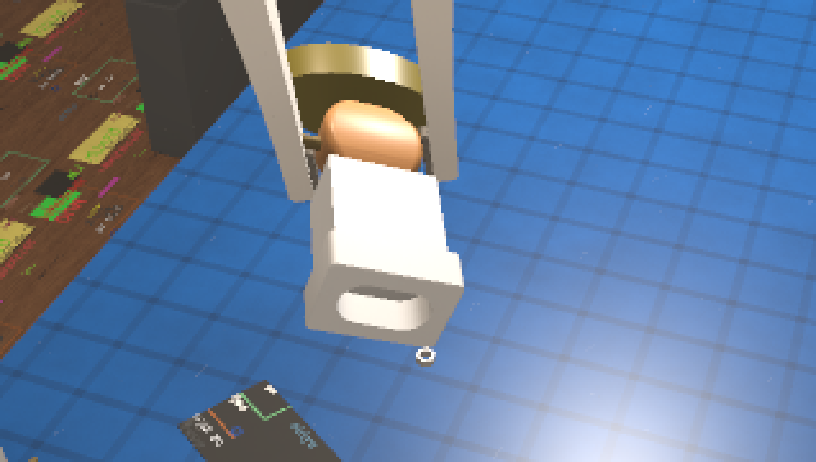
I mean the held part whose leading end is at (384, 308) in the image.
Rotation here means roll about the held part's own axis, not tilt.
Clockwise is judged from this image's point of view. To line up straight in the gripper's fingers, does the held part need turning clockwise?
no
